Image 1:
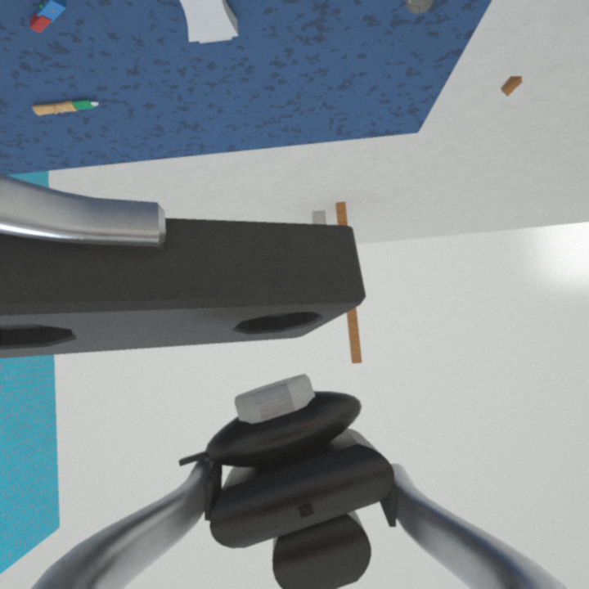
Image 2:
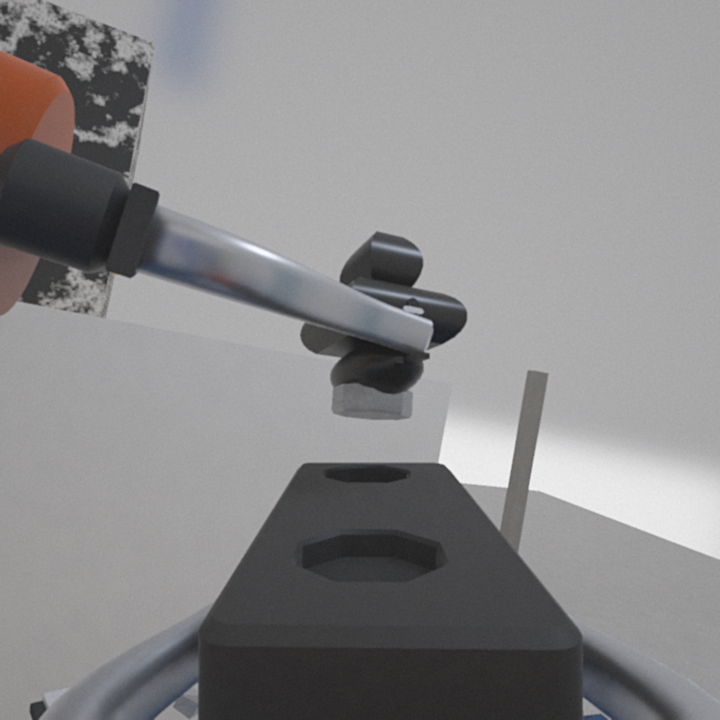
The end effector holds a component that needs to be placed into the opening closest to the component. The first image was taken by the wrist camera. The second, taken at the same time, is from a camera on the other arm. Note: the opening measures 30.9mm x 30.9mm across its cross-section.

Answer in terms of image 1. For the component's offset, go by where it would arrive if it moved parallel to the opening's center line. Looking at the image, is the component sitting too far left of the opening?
Yes
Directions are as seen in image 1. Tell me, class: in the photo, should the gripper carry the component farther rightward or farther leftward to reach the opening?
It should carry it farther rightward.
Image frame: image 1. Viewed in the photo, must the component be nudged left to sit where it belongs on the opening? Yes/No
No
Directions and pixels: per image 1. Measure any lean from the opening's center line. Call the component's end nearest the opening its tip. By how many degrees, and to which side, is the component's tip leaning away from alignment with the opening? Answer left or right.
10 degrees, left
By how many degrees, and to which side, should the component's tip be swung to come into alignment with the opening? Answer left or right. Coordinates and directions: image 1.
10 degrees, right
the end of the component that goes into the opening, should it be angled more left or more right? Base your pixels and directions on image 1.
right
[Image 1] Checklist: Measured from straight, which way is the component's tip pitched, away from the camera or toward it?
The tip is pitched 7° toward the camera.
